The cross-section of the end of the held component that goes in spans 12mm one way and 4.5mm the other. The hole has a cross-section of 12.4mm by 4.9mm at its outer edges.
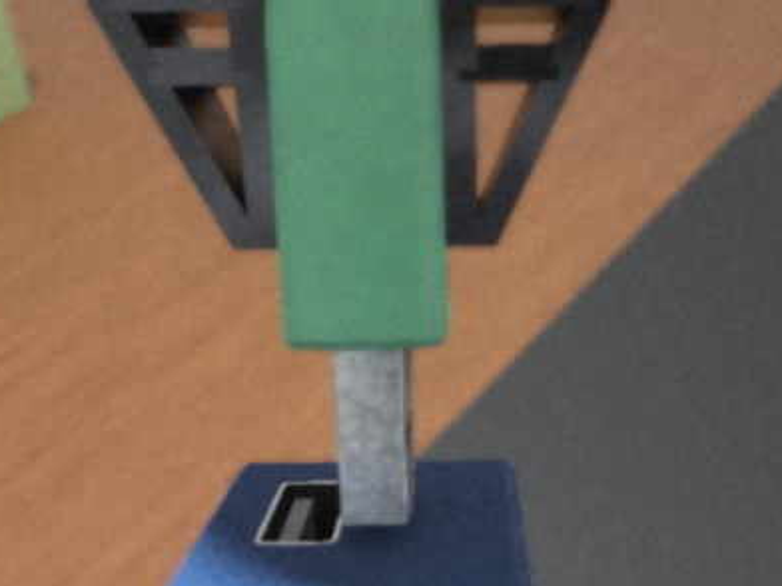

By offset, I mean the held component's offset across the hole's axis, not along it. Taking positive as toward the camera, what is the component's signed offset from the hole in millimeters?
+2 mm

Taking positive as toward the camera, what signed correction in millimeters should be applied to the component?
-2 mm

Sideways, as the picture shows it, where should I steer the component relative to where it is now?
Further left

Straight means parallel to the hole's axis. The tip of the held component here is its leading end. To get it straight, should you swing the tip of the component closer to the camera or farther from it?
farther
